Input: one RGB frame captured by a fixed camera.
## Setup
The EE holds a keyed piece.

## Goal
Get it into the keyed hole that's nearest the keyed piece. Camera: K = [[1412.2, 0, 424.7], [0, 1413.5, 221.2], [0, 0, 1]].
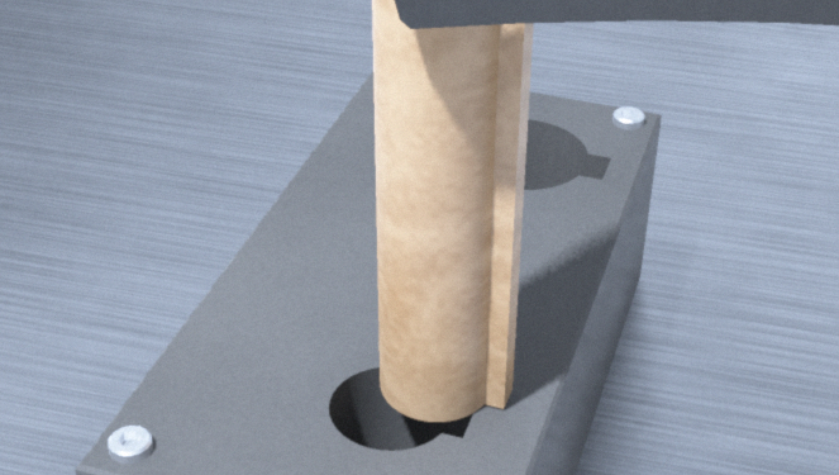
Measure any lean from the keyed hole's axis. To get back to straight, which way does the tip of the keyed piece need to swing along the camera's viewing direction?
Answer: Toward the camera
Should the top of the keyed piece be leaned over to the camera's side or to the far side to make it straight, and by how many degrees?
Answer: To the far side, 3 degrees.
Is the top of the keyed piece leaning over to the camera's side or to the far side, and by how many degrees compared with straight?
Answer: To the camera's side, 3 degrees.
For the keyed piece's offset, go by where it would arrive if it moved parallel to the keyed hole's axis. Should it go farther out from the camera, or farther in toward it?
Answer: Farther in toward the camera, 5.1 mm.
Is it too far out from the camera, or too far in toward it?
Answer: Too far out from the camera, 5.1 mm.
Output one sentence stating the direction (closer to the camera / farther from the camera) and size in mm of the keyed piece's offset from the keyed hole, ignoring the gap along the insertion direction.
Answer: The keyed piece is 5.1 mm farther from the camera.
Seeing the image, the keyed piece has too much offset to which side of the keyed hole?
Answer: The right
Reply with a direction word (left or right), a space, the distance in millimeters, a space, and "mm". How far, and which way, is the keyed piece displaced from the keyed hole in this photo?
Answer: right 6.4 mm
